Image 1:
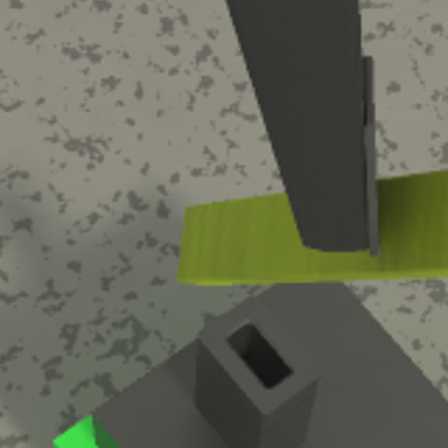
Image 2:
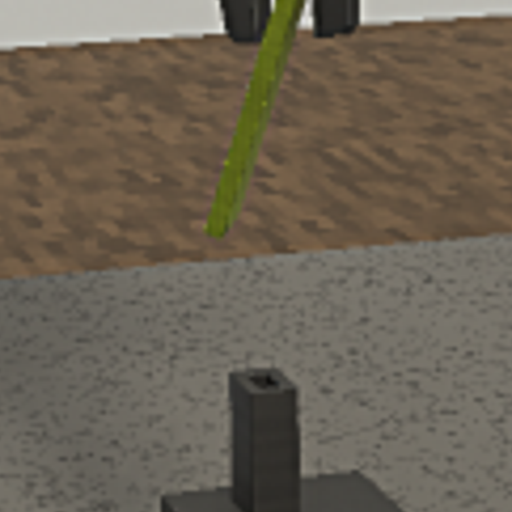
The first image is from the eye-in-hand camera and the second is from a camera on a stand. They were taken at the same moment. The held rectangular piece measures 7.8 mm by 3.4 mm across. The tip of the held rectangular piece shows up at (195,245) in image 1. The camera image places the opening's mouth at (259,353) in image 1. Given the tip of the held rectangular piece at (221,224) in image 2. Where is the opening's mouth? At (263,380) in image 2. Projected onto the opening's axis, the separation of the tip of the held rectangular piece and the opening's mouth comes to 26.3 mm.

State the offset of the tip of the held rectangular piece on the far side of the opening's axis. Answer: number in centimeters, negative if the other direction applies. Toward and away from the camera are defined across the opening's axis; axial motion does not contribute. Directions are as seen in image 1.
0.1
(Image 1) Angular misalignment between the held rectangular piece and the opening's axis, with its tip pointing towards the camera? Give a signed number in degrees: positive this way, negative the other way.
-21.7
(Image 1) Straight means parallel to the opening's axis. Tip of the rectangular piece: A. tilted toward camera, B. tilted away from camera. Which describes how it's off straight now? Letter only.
B
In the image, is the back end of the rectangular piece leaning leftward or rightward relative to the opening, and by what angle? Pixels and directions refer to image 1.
Rightward, 24.0°
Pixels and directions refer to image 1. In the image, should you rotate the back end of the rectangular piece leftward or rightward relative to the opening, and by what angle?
Leftward, 24.0°
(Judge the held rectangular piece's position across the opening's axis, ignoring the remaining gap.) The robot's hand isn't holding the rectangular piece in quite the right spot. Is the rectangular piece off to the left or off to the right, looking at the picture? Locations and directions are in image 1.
It's off to the left.
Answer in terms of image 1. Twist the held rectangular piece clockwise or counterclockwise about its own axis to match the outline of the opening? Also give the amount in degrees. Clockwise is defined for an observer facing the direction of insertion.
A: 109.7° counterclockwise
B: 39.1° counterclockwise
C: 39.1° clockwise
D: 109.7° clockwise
B
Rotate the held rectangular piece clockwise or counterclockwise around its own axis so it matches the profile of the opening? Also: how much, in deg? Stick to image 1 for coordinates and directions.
counterclockwise, 39.1°
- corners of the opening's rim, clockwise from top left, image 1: (225,337), (250,319), (293,370), (268,388)
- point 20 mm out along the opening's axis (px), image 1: (268,282)
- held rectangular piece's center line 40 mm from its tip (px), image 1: (396,228)
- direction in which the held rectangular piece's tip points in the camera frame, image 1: [-0.57, 0.06, 0.82]
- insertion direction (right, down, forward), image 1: [-0.19, 0.46, 0.86]
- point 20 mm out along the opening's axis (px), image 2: (262,265)
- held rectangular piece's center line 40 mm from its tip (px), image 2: (276,47)
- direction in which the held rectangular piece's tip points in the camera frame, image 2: [-0.21, 0.74, 0.64]
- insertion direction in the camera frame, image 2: [0.02, 0.98, 0.20]
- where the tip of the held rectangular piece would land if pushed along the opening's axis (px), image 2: (223,374)
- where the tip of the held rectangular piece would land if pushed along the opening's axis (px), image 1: (192,345)
